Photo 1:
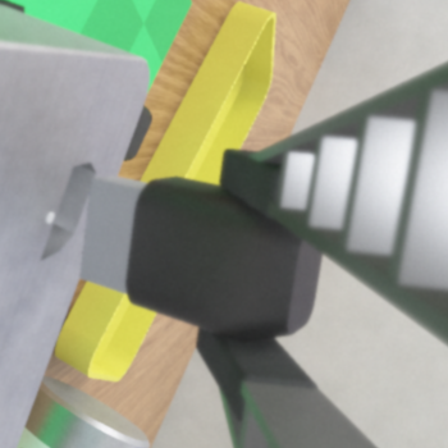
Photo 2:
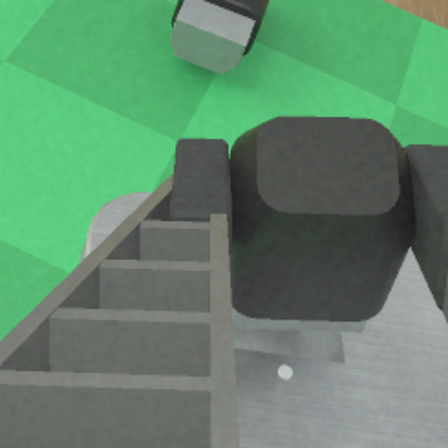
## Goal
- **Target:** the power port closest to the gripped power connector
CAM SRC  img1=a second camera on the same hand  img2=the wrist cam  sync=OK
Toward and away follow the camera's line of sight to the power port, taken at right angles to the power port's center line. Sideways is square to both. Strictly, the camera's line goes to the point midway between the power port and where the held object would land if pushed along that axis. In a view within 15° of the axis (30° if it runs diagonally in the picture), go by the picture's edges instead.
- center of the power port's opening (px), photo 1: x=71, y=209
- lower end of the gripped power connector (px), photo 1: x=103, y=224
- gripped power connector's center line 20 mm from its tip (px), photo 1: x=207, y=252
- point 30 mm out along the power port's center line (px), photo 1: x=226, y=286
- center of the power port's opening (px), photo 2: x=280, y=317
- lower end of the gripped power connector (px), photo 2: x=296, y=291
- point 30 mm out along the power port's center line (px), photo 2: x=358, y=190
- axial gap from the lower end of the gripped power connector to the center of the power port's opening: 7 mm
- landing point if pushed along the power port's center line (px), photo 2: x=281, y=316
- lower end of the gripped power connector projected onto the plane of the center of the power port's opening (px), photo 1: x=71, y=209
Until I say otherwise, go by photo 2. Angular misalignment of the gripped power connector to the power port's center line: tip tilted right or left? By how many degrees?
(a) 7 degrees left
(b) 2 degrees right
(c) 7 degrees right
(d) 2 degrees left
c
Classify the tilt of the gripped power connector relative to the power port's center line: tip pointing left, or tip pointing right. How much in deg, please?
7 degrees right
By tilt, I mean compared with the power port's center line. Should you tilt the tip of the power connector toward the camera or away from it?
toward
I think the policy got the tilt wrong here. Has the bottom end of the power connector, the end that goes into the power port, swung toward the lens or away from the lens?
away
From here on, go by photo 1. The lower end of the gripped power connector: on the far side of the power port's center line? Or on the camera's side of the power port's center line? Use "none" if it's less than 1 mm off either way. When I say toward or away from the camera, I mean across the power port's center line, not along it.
none
